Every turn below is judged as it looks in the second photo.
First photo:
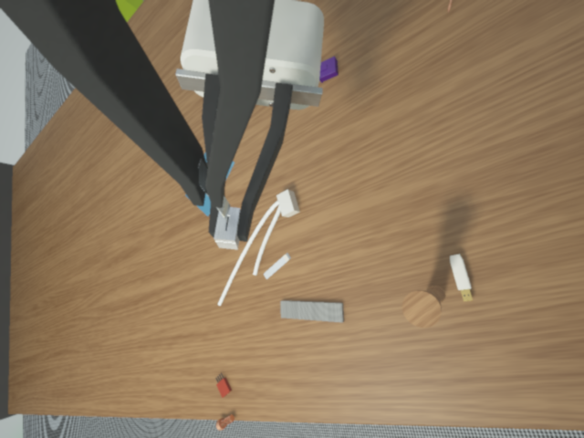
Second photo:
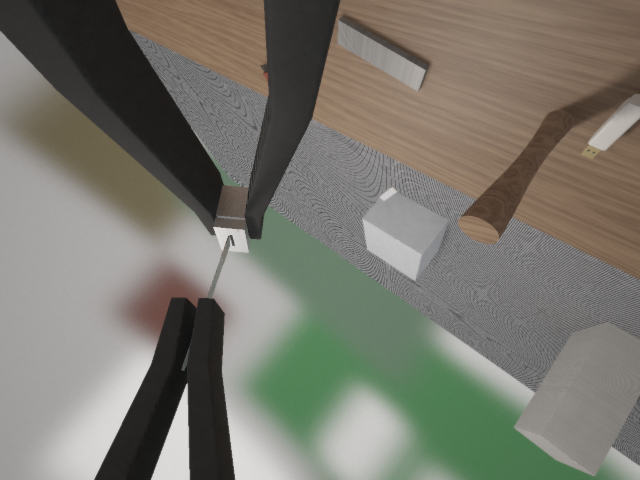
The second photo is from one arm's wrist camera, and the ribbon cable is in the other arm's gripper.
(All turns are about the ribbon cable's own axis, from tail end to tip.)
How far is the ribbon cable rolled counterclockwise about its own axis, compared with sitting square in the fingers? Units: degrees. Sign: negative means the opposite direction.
-9
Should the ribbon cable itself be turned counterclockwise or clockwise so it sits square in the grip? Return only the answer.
counterclockwise
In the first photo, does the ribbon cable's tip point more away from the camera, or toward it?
away
